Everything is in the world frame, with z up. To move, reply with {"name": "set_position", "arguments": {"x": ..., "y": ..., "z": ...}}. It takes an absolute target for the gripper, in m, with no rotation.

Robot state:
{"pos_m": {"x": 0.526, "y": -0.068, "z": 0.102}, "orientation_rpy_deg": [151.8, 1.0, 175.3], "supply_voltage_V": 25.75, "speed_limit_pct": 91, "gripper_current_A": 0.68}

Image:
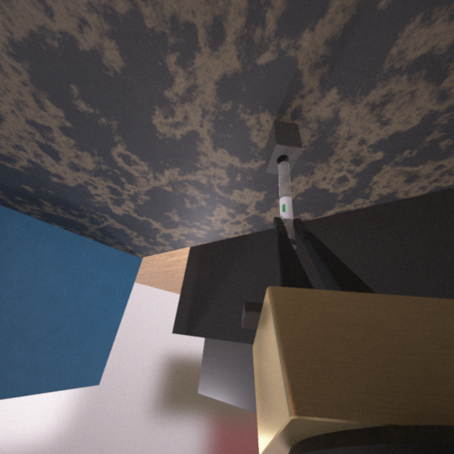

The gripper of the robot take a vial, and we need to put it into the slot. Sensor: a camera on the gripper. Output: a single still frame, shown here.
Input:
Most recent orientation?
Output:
[151.8, 1.0, 175.3]

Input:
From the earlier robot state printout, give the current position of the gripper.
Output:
{"x": 0.526, "y": -0.068, "z": 0.102}
